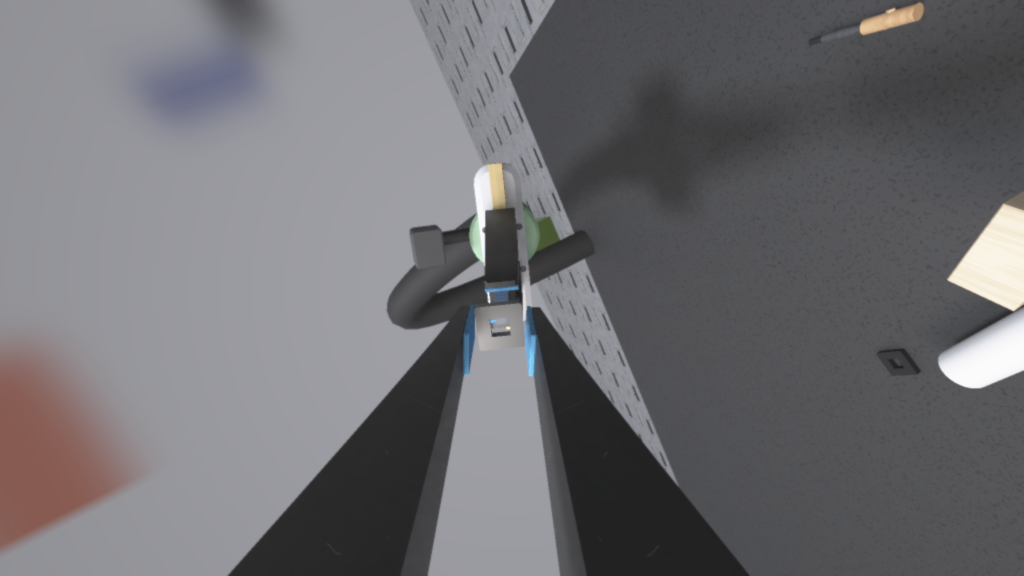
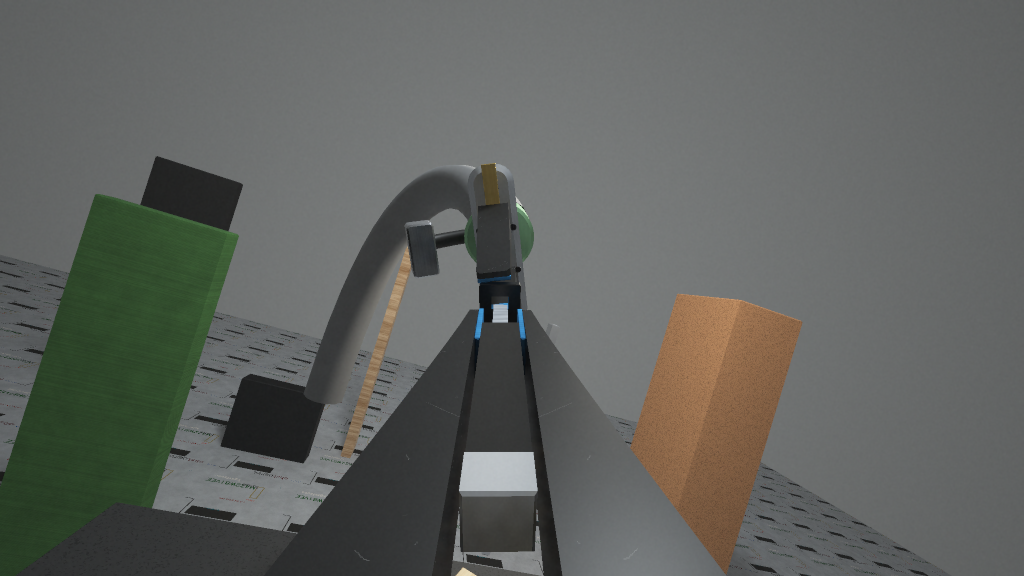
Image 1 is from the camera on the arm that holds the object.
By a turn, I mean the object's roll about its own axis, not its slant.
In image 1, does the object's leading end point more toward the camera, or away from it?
away
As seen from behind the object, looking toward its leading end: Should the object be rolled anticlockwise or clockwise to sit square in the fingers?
clockwise
